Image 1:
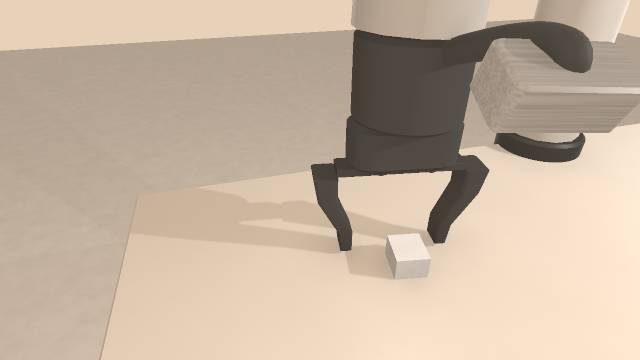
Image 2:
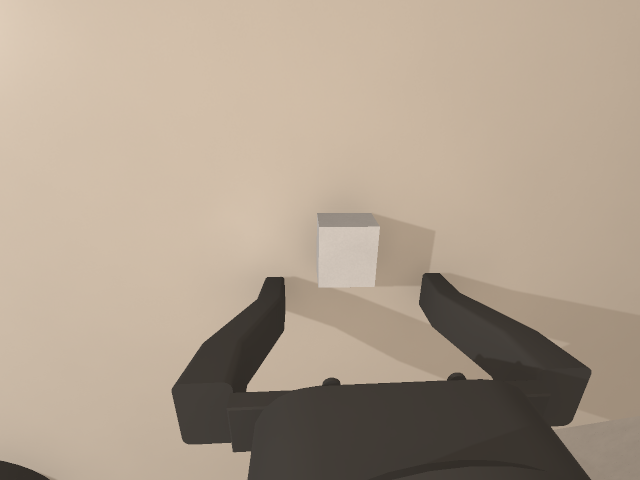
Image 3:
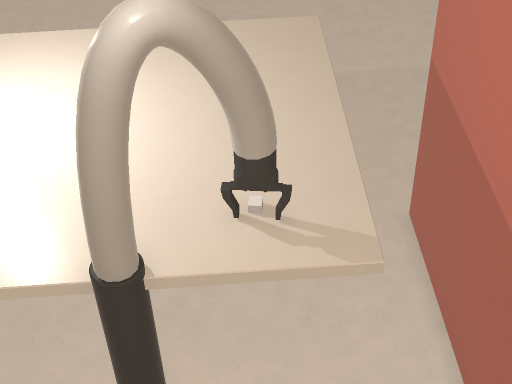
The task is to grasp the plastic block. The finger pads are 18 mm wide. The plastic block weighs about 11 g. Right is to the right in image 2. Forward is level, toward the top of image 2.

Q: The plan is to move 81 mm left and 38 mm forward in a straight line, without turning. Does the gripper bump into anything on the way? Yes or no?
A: Yes
